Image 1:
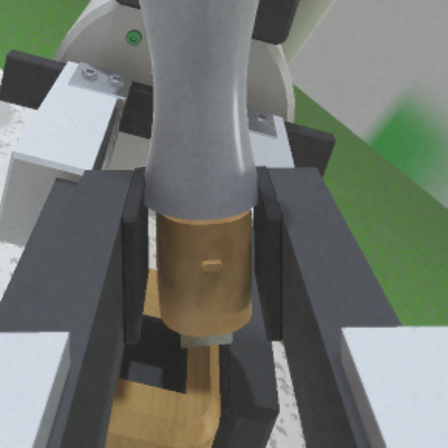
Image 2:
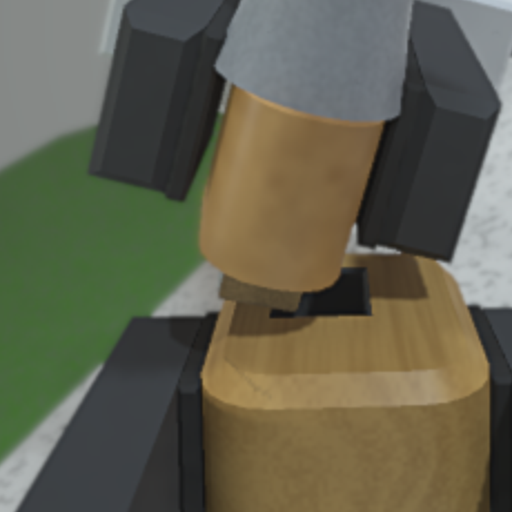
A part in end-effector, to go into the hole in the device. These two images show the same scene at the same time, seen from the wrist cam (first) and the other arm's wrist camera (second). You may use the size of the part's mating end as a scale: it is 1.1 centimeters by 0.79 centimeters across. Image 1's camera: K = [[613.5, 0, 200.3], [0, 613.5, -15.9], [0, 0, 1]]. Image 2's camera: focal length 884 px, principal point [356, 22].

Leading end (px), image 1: [202, 324]
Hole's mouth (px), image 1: [155, 349]
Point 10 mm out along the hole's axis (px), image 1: [171, 295]
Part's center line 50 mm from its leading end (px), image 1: [199, 16]
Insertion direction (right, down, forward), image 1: [-0.27, 0.94, 0.19]
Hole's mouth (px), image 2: [321, 290]
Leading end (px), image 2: [255, 277]
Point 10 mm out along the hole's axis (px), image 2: [319, 200]
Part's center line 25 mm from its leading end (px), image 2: [317, 50]
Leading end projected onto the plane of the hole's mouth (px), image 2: [256, 306]
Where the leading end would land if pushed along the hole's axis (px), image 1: [196, 341]

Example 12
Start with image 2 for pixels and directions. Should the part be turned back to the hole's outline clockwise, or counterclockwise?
clockwise

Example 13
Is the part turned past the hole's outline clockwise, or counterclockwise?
counterclockwise

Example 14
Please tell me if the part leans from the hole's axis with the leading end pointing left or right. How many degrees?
Left, 15.4 degrees

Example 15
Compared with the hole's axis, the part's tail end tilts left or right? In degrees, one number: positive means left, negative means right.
-15.4

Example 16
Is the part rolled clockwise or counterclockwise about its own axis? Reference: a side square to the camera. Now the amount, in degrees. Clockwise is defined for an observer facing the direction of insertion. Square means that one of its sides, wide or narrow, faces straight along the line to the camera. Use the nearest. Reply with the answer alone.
Counterclockwise, 8.7 degrees

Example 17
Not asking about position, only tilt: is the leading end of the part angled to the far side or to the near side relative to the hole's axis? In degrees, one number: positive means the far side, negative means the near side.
8.8

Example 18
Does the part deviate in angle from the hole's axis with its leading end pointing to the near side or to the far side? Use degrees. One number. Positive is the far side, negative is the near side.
8.8

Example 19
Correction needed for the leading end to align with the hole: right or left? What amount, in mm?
Right, 6.9 mm

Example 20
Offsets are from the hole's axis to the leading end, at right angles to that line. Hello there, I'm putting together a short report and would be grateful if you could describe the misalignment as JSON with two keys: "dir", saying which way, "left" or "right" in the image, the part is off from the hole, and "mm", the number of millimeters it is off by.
{"dir": "left", "mm": 6.9}

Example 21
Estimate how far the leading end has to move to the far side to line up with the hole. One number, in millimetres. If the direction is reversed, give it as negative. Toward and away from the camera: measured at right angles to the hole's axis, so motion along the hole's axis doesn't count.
3.4

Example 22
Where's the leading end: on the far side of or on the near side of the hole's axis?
Near side

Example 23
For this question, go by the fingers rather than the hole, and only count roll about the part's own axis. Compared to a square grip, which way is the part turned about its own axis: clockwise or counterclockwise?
Counterclockwise

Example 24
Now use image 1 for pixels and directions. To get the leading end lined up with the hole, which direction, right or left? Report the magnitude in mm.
Left, 5.9 mm

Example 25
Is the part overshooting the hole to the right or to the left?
right

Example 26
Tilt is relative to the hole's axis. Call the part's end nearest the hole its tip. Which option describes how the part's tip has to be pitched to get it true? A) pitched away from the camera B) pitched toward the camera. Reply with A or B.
A

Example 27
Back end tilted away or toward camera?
away
